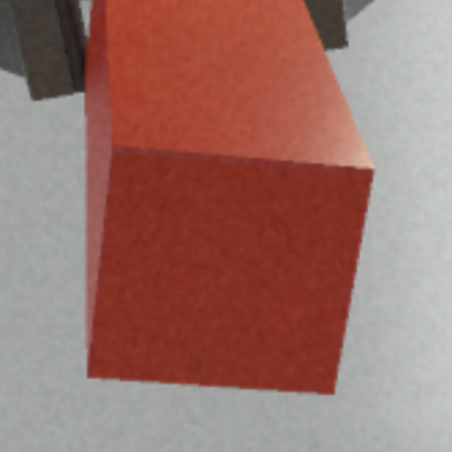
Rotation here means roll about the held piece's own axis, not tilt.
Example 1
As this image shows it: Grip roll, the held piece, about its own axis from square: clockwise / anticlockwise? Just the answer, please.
clockwise
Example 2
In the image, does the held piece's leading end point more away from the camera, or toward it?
toward
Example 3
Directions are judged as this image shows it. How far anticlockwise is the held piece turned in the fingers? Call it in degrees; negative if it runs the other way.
-16
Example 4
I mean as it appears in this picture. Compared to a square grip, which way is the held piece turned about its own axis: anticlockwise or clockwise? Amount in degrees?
clockwise, 16°
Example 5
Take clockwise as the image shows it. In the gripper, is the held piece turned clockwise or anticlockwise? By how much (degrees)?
clockwise, 16°
